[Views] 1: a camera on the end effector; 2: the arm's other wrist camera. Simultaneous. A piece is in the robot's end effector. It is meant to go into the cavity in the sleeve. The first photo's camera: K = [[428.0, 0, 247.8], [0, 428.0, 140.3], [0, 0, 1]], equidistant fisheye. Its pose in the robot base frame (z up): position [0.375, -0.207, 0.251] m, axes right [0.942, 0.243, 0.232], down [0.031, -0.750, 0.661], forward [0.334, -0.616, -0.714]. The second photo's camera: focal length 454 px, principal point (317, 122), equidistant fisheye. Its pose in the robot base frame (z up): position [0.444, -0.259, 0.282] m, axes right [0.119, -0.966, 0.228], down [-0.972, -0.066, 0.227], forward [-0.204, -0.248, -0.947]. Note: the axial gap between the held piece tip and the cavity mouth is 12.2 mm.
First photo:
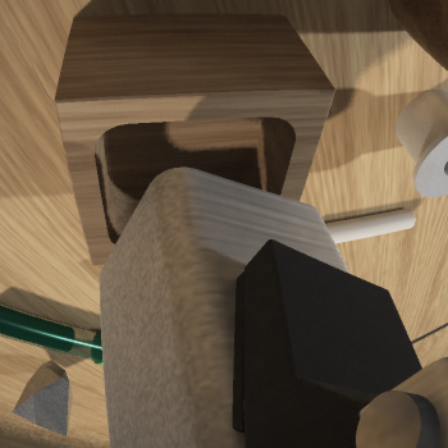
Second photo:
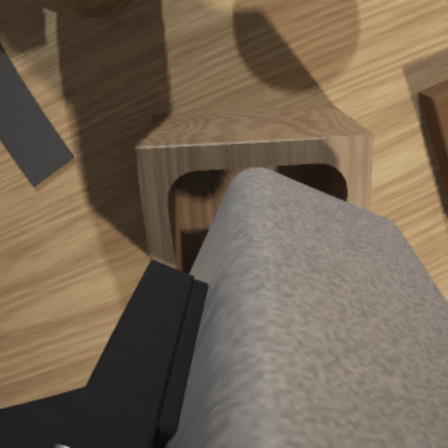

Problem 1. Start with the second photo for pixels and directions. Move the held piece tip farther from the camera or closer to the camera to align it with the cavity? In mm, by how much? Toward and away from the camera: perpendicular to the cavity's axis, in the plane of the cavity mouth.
0 mm

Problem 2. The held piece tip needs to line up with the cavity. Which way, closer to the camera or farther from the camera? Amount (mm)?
0 mm

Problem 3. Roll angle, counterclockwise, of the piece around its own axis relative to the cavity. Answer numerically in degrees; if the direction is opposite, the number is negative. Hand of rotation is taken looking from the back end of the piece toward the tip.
-26

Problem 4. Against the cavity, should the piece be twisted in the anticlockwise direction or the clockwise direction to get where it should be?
anticlockwise

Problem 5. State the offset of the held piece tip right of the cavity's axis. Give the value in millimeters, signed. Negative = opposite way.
5

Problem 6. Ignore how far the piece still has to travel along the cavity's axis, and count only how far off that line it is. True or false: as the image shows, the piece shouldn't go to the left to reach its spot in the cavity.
False

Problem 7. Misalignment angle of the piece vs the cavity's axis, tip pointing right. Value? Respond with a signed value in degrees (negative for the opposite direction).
5

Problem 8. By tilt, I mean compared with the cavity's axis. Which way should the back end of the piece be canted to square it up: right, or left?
It should be canted right.
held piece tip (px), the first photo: (208, 252)
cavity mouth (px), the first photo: (195, 193)
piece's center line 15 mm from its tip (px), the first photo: (223, 314)
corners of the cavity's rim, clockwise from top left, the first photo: (90, 125), (302, 115), (268, 237), (111, 252)
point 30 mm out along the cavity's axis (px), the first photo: (223, 323)
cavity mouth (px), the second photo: (261, 249)
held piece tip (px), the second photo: (290, 272)
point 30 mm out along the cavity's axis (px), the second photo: (283, 333)
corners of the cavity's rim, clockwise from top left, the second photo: (164, 172), (348, 161), (343, 308), (185, 324)
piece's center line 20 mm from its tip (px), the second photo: (299, 335)
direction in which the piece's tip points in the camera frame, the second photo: [-0.13, -0.23, 0.96]
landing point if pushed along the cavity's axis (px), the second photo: (280, 243)
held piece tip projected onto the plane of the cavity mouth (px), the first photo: (198, 205)

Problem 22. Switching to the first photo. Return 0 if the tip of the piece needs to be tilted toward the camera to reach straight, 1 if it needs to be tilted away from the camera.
0

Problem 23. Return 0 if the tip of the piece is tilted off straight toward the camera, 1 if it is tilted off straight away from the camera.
1
